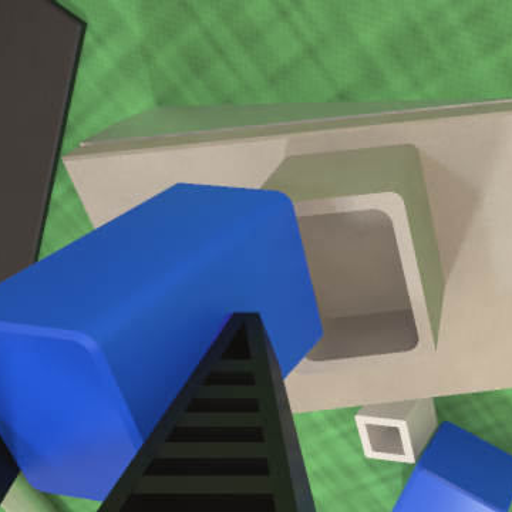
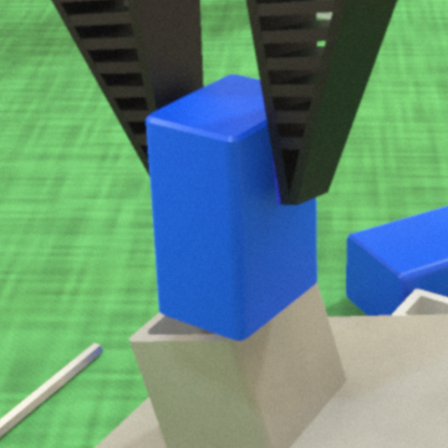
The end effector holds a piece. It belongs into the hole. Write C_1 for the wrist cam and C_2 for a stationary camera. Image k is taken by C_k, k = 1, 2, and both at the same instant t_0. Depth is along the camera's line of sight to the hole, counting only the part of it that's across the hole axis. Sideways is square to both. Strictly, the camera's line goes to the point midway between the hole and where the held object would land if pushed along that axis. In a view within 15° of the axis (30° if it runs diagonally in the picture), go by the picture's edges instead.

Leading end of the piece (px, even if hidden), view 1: [253, 263]
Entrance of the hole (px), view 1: [344, 289]
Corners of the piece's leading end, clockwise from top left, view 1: [176, 184], [289, 194], [322, 335], [222, 323]
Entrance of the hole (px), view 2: [222, 300]
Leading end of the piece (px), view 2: [239, 298]
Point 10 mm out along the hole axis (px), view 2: [211, 267]
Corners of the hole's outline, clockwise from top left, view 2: [142, 335], [216, 271], [298, 267], [228, 333]
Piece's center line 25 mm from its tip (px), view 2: [236, 209]
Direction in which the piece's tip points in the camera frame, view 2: [0.02, 0.92, 0.38]
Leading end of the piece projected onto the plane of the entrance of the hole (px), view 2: [246, 320]
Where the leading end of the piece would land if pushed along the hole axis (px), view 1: [261, 251]

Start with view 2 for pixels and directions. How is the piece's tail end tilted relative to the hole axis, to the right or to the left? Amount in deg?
Right, 14°

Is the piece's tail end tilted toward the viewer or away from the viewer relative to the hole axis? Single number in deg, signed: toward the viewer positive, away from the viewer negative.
10

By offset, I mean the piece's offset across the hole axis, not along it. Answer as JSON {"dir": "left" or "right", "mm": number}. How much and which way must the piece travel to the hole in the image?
{"dir": "left", "mm": 5}

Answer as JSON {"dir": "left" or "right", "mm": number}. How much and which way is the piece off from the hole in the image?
{"dir": "right", "mm": 5}

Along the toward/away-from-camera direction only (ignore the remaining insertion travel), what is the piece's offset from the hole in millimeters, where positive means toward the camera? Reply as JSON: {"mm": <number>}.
{"mm": 19}

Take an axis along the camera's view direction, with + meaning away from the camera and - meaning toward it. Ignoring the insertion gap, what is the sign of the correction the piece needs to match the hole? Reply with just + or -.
+

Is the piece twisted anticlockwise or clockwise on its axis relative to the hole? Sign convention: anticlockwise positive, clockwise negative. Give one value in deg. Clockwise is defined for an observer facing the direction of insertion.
-5

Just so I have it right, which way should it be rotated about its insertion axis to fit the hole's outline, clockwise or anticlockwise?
Anticlockwise
